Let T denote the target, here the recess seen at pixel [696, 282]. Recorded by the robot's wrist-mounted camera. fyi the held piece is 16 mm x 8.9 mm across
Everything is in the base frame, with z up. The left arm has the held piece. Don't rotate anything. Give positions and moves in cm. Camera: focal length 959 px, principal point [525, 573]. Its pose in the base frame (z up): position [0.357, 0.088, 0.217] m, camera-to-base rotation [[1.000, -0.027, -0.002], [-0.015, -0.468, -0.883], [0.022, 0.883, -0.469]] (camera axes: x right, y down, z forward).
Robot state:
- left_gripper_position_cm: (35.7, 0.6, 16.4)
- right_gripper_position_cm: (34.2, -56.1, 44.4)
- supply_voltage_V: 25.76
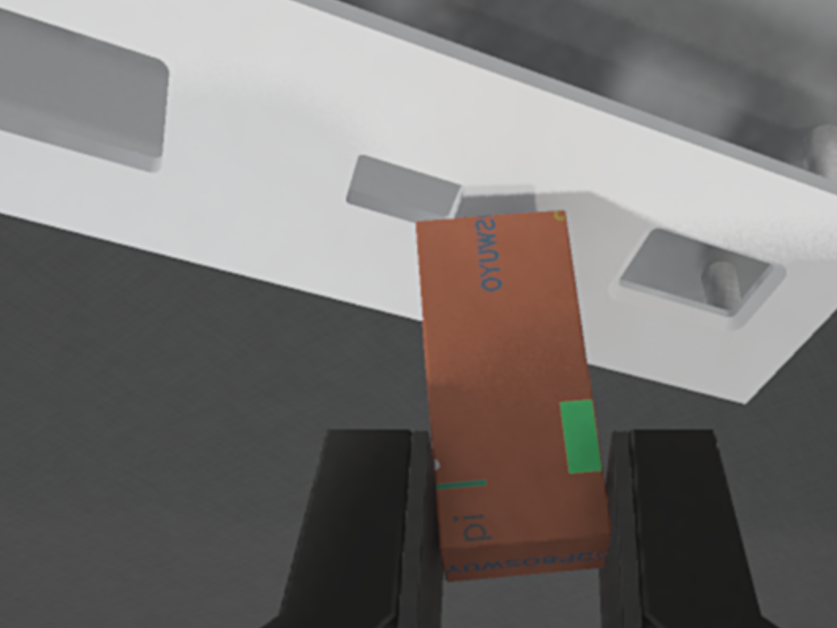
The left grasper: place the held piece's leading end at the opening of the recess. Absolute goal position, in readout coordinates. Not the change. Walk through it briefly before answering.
Now at (35.7, 0.6, 16.4)
Move by (2.5, -1.1, -0.4)
x: 35.7 + 2.5 = 38.2
y: 0.6 - 1.1 = -0.5
z: 16.4 - 0.4 = 16.0
So: (38.2, -0.5, 16.0)

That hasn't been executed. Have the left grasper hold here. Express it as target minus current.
(0.0, 0.0, 0.0)

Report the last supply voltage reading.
25.76 V
